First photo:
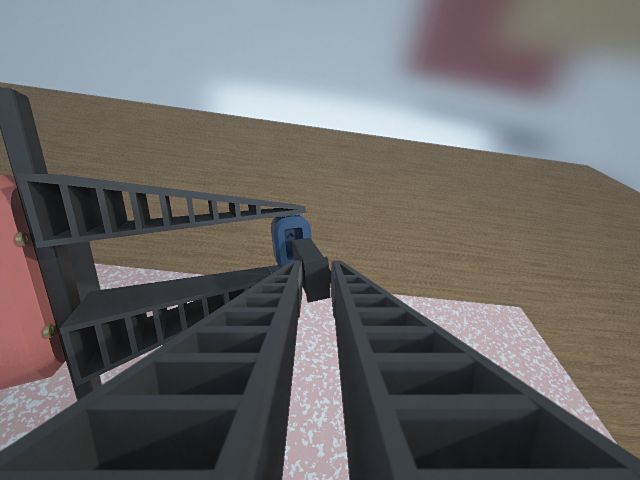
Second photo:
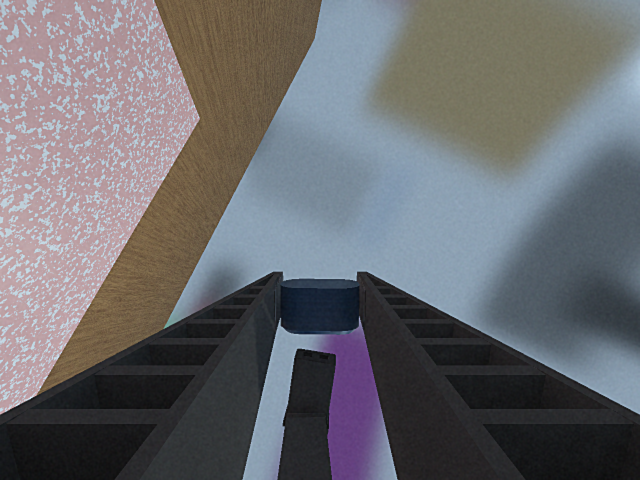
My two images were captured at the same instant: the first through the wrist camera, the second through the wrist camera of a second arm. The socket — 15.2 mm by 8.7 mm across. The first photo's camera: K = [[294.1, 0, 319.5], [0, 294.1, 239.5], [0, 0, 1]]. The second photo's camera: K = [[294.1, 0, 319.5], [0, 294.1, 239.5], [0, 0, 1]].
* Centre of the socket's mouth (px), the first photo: (294, 243)
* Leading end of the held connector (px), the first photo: (302, 254)
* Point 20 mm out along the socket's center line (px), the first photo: (303, 254)
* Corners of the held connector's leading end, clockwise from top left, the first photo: (291, 240), (310, 237), (313, 267), (294, 271)
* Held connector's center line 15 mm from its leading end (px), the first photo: (310, 268)
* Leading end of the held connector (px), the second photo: (315, 355)
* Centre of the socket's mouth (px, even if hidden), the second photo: (322, 327)
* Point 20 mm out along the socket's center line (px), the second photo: (322, 381)
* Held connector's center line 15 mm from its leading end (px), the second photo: (310, 394)
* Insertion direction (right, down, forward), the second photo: [0.00, -1.00, -0.04]
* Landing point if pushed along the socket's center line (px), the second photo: (315, 325)
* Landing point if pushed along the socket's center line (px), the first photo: (298, 248)
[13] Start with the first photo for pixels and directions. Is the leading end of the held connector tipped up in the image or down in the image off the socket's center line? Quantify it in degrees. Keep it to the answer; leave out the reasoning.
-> 7.8° up
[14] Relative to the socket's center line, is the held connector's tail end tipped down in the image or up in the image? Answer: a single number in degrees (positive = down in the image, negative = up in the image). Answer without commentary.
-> 7.8
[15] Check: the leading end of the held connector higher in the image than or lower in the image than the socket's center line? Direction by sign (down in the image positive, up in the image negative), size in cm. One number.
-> 0.23
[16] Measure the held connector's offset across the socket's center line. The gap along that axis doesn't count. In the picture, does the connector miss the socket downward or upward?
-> It misses downward in the picture.
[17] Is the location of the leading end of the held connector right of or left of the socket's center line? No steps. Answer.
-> Right
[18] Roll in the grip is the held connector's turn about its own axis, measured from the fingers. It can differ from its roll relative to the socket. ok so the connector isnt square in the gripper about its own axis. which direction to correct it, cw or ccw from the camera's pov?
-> cw
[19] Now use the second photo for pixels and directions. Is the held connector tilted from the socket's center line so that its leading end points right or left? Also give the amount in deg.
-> 7.9° right
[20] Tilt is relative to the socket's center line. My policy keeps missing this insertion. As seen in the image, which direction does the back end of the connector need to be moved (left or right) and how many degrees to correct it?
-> Right, 7.9 degrees
